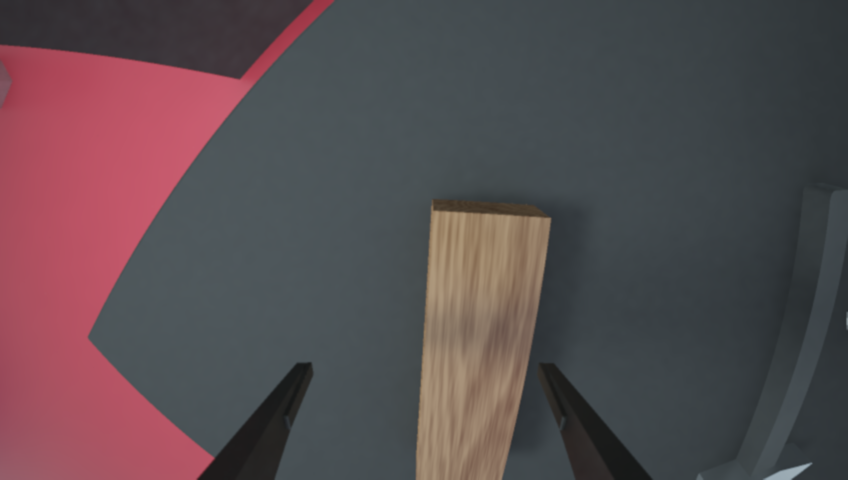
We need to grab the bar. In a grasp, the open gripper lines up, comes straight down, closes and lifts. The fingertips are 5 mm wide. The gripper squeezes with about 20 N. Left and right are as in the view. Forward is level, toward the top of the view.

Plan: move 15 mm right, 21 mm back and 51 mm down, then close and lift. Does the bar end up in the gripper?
Yes.

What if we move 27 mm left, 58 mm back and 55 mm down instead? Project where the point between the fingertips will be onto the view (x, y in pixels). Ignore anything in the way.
(373, 404)

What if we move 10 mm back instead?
(425, 395)
